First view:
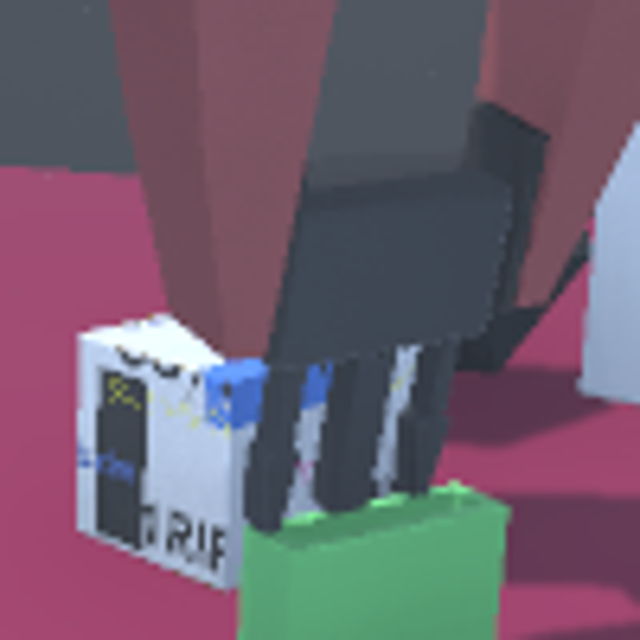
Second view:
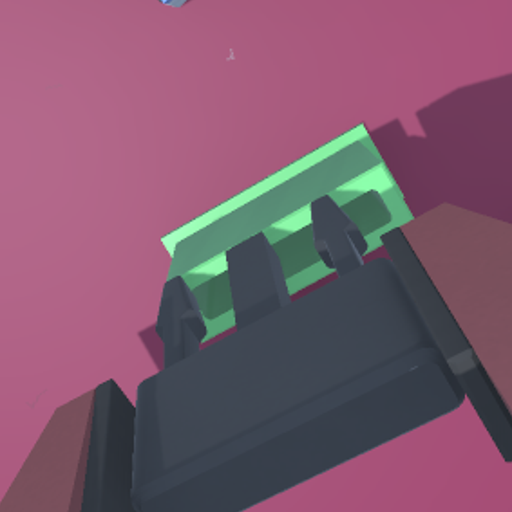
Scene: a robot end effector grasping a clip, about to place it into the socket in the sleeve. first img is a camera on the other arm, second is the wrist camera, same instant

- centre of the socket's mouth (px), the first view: (379, 515)
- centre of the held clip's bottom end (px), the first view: (338, 504)
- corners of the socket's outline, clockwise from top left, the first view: (271, 528), (455, 489), (482, 502), (296, 543)
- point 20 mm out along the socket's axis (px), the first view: (390, 369)
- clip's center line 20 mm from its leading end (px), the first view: (362, 370)
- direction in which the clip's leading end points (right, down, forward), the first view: [-0.10, 0.86, 0.50]
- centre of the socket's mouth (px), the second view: (289, 256)
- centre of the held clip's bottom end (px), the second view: (251, 253)
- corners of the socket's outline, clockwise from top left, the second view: (188, 290), (375, 187), (394, 220), (208, 322)
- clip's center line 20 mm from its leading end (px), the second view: (266, 324)
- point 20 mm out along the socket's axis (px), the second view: (300, 298)
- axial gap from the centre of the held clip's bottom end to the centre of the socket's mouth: 1.1 mm
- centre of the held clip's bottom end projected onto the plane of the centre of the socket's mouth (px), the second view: (251, 251)
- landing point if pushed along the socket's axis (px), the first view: (337, 512)
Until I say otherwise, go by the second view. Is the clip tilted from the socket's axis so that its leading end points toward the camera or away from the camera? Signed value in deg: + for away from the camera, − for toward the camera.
-12
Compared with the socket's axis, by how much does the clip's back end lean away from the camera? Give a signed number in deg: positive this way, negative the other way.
12
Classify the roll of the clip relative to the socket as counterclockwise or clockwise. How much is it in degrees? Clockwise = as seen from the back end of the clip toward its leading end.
0 degrees
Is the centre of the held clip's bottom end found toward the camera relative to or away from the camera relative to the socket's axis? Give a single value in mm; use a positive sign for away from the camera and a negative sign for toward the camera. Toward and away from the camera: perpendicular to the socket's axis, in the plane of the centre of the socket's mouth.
-1.6
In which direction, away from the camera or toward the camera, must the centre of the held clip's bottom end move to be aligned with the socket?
away
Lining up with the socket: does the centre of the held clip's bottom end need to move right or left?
right
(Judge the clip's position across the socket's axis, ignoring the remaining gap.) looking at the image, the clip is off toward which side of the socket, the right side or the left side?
the left side
